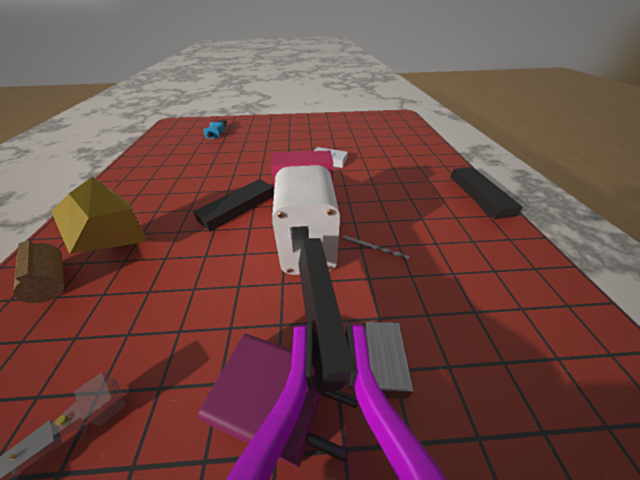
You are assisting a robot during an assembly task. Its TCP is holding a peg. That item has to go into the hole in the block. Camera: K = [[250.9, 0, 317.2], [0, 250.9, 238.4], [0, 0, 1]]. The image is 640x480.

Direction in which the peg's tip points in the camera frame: [-0.17, -0.68, 0.71]

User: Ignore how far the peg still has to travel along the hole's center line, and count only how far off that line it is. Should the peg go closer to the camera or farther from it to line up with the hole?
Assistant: Closer

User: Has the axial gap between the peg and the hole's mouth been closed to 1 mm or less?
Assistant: No
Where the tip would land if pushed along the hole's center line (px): (308, 242)
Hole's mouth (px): (300, 240)

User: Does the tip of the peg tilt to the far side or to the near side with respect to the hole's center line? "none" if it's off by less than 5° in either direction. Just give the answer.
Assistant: none

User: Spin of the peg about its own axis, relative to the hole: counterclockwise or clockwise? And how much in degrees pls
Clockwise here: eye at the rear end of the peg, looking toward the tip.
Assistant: Clockwise, 11°

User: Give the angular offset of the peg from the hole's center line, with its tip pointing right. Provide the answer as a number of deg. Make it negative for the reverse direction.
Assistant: -5

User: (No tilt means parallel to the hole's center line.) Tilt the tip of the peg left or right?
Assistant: Right
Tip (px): (309, 251)

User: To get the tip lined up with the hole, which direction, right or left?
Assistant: Left

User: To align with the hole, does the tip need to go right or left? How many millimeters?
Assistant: Left, 4.8 mm

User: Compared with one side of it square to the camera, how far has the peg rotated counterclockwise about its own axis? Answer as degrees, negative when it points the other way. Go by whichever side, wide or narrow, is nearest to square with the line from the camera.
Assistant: -16

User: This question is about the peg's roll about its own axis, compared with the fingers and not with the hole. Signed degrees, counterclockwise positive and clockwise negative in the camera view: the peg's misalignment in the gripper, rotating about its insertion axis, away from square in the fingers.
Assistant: -11°

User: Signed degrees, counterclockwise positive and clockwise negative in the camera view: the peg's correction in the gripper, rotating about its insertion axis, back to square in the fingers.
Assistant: 11°
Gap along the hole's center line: 7.8 mm
